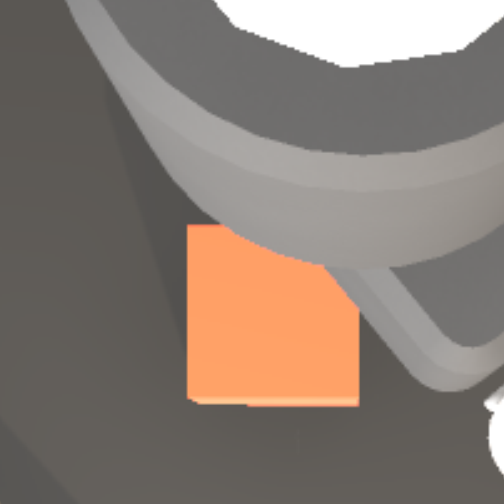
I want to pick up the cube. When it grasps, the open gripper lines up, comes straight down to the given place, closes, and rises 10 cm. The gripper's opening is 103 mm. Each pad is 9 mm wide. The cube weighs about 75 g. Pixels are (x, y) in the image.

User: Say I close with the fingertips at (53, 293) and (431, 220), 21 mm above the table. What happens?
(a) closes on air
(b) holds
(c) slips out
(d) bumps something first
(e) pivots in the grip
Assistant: b
